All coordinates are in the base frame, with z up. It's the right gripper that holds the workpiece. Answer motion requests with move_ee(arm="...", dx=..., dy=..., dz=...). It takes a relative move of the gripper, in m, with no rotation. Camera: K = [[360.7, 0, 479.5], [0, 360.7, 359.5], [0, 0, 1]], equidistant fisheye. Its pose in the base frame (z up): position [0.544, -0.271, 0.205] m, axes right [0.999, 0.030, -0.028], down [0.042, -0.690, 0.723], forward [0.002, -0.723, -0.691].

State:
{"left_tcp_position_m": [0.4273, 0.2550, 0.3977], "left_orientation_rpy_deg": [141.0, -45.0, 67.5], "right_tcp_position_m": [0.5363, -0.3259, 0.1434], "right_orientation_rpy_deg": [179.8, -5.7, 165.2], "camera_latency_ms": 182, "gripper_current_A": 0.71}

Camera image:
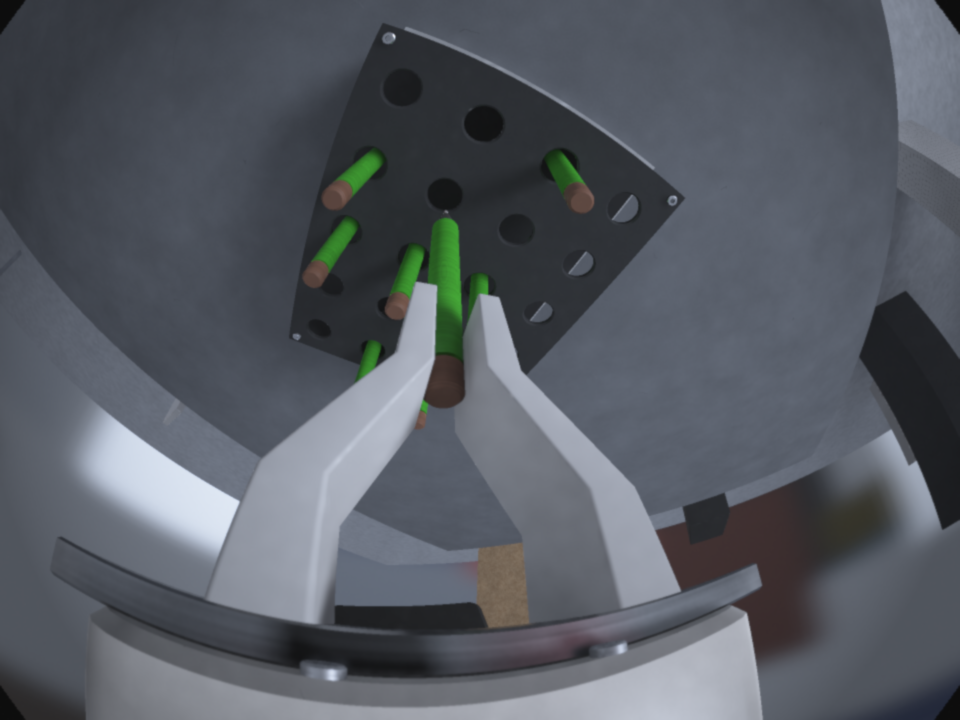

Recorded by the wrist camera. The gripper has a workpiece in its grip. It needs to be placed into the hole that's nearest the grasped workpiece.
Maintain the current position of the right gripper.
move_ee(arm="right", dx=0.0000, dy=0.0000, dz=0.0000)
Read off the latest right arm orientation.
[179.8, -5.7, 165.2]
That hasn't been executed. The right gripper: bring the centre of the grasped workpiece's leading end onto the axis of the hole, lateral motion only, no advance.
move_ee(arm="right", dx=-0.0031, dy=-0.0016, dz=0.0000)
